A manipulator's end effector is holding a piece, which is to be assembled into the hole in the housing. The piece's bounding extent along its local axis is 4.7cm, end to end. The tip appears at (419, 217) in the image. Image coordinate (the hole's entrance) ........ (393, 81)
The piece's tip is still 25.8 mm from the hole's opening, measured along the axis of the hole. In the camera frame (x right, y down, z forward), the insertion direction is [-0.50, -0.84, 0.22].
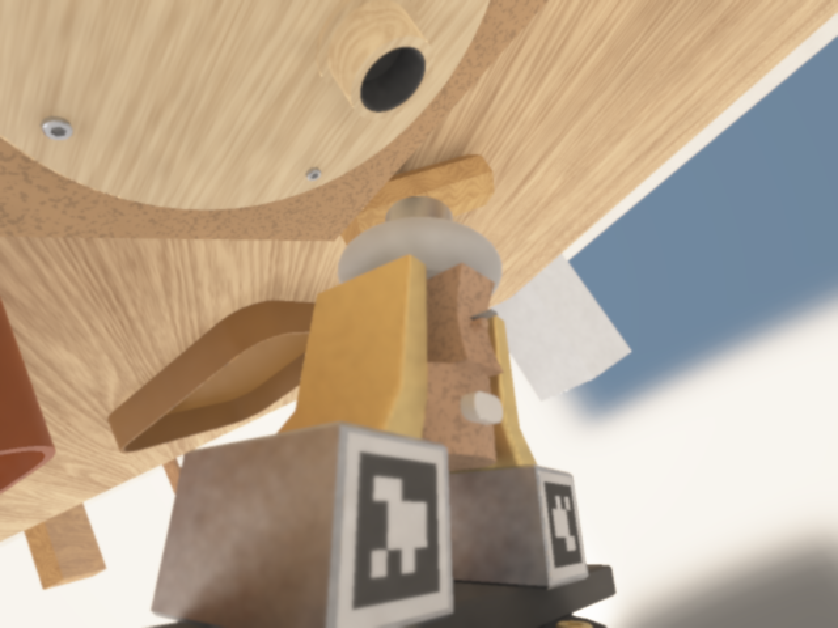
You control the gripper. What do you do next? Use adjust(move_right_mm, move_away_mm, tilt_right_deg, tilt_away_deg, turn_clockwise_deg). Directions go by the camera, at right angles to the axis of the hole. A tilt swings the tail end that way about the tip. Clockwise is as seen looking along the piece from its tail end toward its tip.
adjust(10.5, -3.0, 24, 22, 0)
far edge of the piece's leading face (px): (427, 235)
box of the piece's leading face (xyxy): [387, 196, 451, 236]
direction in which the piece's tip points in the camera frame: [-0.01, -0.90, 0.43]
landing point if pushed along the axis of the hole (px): (357, 121)
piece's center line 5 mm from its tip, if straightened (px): (431, 237)
